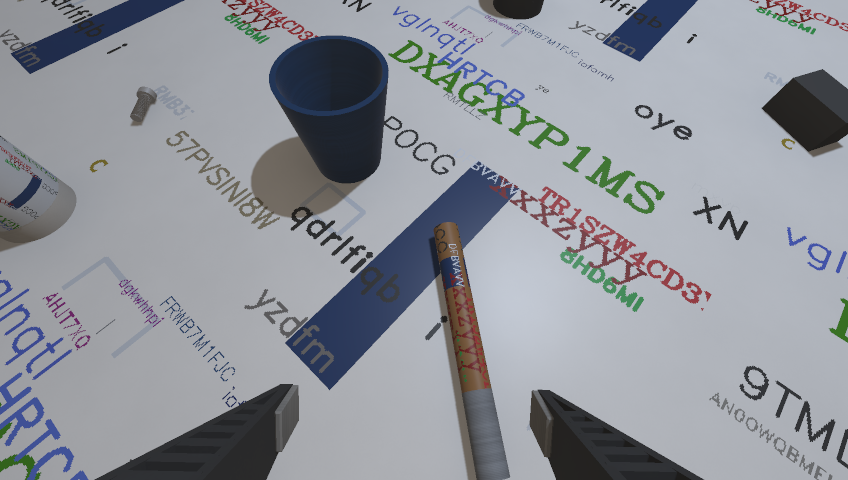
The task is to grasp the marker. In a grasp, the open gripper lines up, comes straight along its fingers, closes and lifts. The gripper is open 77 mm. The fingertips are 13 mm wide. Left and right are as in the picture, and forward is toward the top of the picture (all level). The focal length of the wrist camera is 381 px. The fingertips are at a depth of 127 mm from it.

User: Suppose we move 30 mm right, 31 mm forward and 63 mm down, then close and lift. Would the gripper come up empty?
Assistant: Yes

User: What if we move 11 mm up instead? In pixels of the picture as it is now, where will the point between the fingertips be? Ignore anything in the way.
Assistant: (415, 401)

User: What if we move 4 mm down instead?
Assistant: (415, 405)

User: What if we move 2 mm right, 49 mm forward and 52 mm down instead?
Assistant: (419, 309)

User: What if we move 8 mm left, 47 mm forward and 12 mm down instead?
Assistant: (396, 286)

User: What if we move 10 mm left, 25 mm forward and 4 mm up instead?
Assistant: (386, 327)

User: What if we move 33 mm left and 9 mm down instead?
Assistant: (322, 406)

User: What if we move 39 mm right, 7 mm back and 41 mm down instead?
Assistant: (508, 431)

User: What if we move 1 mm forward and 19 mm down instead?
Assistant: (415, 407)
